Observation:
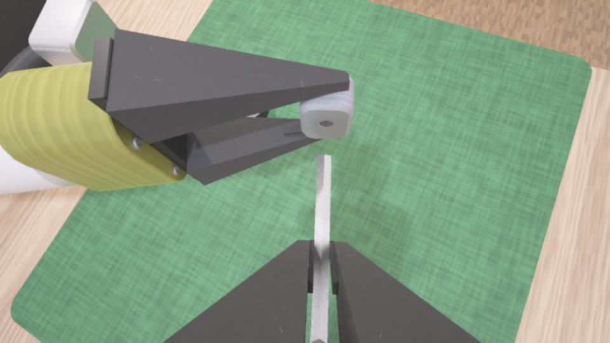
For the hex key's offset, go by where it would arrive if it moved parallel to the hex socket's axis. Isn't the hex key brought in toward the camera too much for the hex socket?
No
